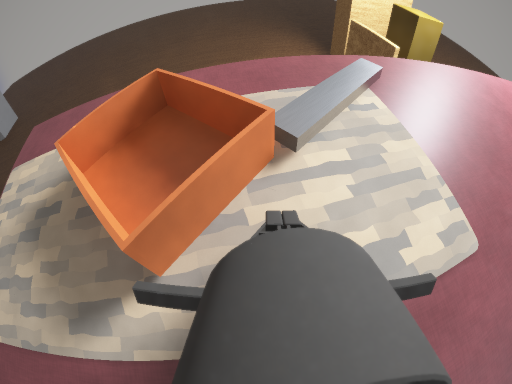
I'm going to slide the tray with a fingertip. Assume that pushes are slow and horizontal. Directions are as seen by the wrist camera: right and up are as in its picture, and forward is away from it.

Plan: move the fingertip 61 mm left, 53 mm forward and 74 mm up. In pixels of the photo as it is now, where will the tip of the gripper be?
[206, 131]

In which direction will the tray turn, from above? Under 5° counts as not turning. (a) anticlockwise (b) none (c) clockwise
a
